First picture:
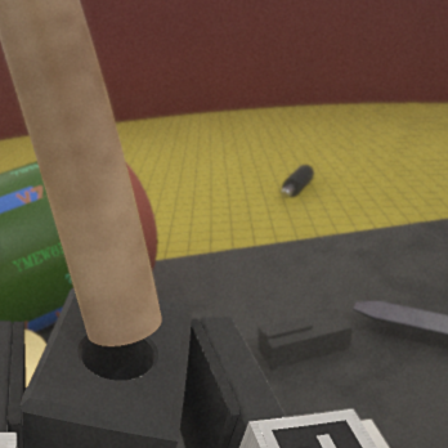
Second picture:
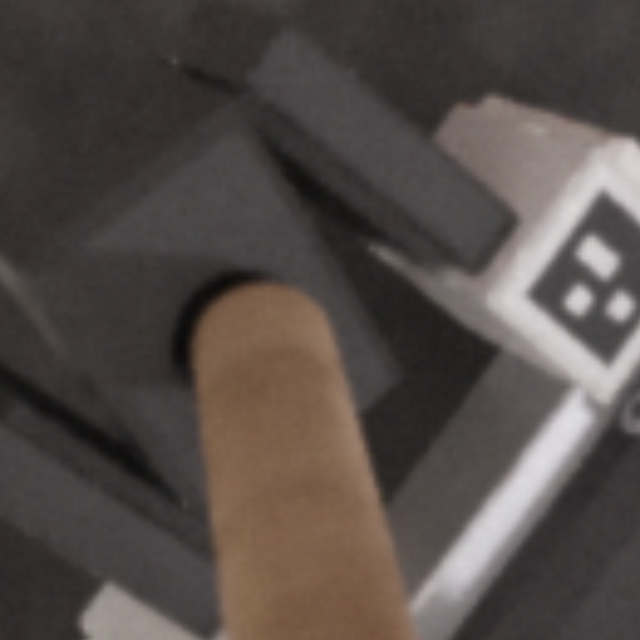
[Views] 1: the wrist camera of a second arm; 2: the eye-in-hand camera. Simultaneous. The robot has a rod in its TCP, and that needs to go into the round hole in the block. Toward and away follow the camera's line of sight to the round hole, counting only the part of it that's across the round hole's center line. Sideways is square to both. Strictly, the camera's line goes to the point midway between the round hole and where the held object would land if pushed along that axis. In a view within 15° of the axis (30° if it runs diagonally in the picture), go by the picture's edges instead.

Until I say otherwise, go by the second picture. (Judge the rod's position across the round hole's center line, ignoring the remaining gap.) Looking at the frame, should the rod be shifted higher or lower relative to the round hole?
Lower

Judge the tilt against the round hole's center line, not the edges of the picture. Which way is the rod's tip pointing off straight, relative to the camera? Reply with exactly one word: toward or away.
away

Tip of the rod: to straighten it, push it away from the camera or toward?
Toward

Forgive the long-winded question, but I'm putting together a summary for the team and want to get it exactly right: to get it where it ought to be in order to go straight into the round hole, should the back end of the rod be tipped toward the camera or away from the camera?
Away

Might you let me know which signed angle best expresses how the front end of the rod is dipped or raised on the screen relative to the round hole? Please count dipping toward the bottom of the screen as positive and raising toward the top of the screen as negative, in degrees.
-15°

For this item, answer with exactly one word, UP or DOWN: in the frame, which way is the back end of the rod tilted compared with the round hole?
DOWN
